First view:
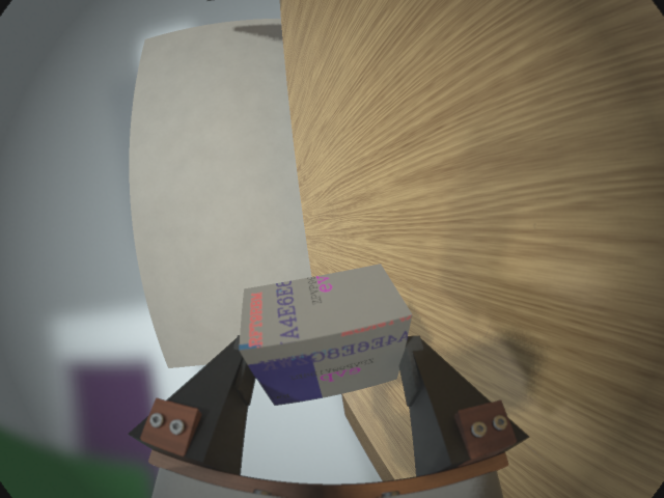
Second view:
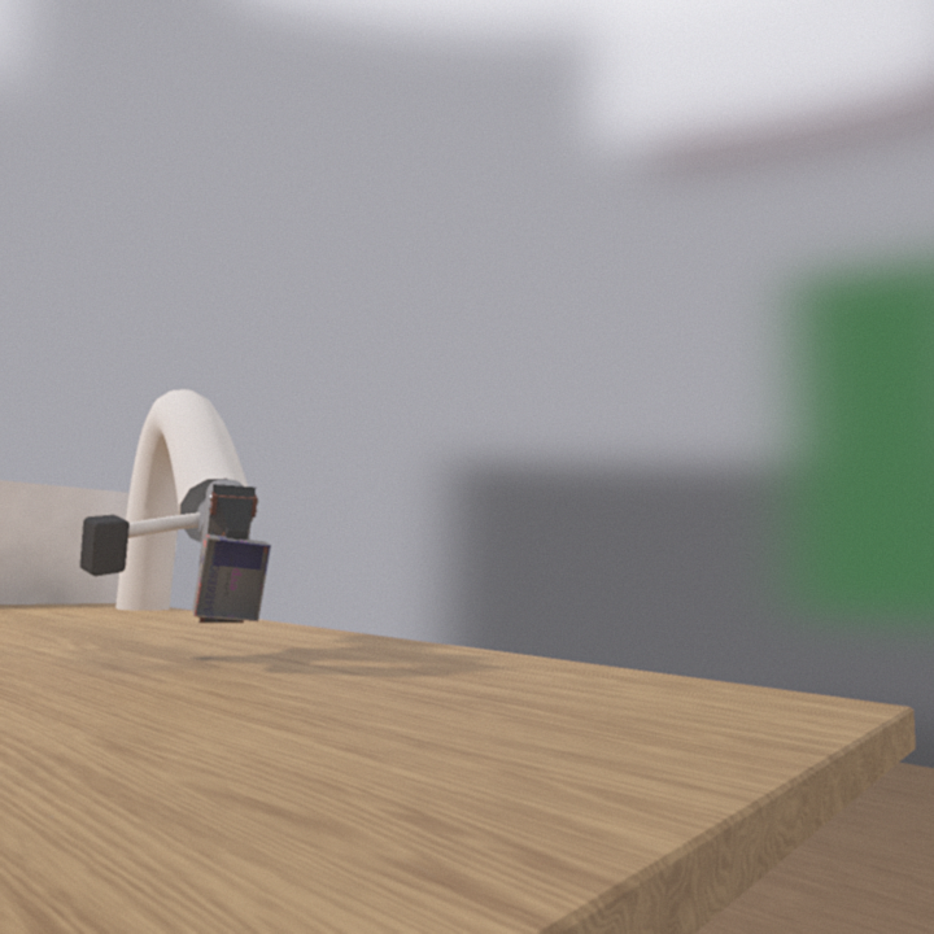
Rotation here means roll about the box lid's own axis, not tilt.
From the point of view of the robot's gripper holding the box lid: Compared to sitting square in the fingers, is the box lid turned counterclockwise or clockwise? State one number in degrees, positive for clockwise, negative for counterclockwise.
-4
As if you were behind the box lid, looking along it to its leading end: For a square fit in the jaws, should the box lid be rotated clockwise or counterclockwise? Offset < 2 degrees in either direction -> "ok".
clockwise
